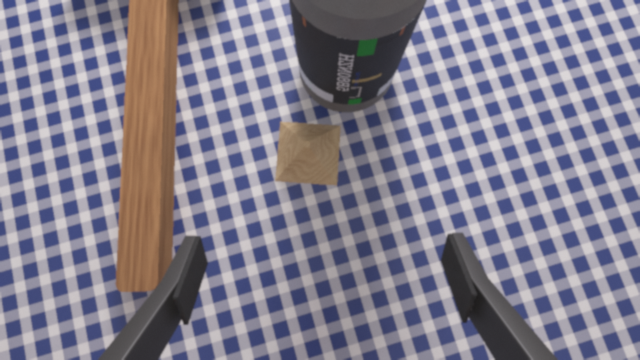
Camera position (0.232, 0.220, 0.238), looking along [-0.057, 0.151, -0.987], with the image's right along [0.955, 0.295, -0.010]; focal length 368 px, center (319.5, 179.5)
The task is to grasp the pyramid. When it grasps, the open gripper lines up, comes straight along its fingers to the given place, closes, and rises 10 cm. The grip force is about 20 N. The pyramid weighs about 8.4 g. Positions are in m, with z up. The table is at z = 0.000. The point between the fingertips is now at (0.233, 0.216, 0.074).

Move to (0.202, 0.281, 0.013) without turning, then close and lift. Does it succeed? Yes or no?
No
